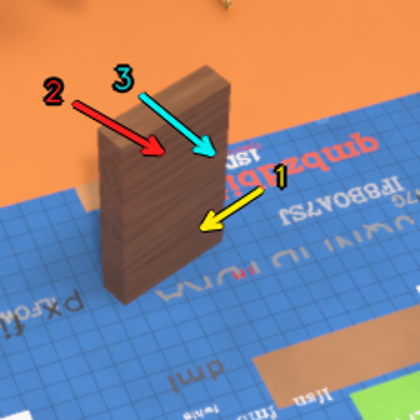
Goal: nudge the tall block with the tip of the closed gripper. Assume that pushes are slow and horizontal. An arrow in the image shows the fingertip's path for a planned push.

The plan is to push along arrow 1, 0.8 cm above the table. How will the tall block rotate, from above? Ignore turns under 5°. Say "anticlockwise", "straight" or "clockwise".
straight
